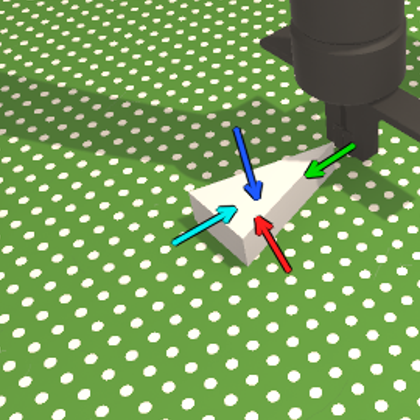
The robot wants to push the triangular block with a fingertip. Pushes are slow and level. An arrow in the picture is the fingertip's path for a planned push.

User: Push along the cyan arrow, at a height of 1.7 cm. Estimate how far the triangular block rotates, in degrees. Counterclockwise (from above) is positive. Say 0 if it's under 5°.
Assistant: 0
